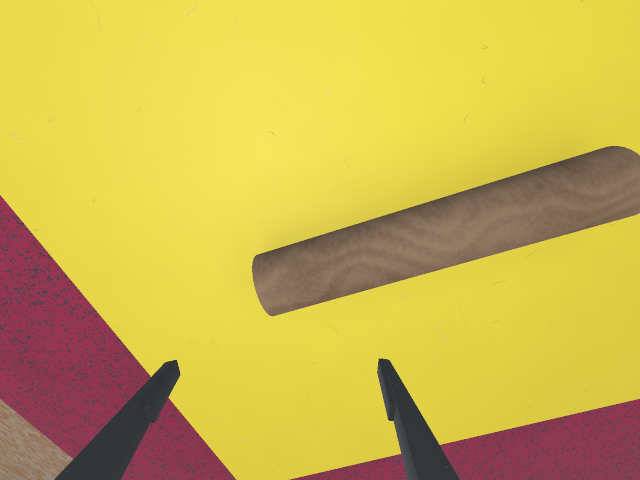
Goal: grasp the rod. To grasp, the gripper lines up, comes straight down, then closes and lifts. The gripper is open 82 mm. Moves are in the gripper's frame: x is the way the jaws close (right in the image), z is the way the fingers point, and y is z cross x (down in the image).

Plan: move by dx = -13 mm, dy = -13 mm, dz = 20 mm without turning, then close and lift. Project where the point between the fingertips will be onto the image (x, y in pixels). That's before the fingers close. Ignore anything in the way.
(253, 311)

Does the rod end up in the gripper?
No
